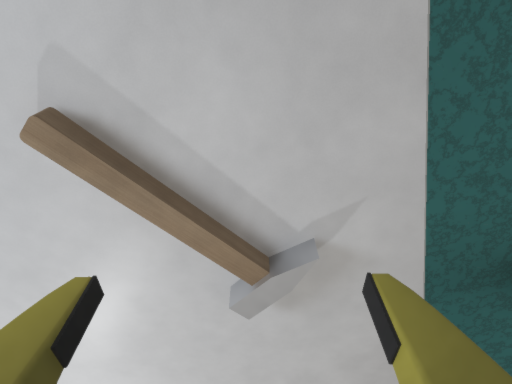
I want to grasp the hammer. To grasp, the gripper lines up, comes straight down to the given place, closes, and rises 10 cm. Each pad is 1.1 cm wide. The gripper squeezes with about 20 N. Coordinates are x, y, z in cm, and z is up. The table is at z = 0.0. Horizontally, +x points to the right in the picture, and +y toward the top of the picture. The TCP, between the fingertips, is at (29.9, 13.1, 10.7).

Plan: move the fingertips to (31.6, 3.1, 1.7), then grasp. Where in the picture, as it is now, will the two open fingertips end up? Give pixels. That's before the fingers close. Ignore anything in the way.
(201, 280) and (327, 279)

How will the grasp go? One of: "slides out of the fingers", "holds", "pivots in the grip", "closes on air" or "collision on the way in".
holds
